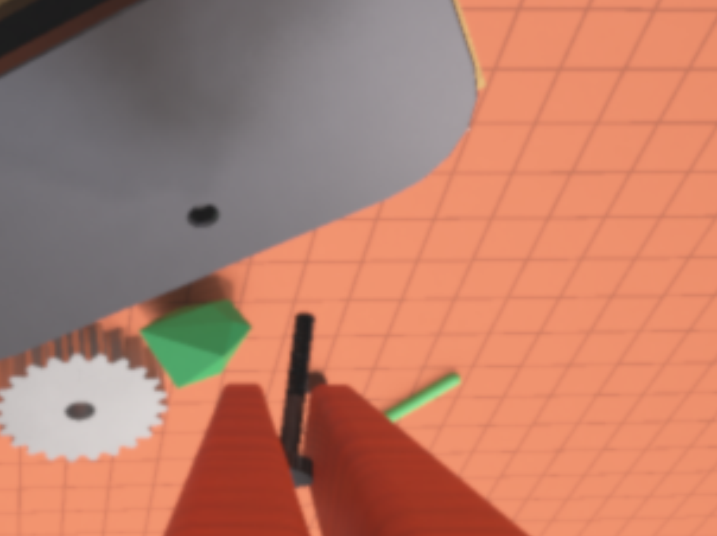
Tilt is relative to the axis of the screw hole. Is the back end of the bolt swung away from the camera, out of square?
Yes
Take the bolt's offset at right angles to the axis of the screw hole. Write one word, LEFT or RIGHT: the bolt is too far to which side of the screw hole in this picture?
RIGHT
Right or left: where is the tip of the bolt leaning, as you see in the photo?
right
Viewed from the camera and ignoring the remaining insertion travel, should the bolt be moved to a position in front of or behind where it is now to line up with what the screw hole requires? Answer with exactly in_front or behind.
behind
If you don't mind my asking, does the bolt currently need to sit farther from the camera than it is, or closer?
farther
